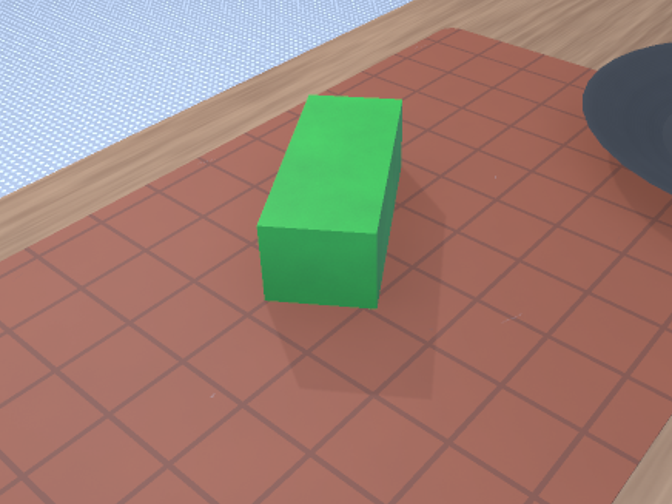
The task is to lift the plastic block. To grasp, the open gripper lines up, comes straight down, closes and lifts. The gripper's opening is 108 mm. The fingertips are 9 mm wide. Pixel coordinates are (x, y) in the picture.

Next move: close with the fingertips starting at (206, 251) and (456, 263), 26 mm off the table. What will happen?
It's held firmly, and lifts cleanly.
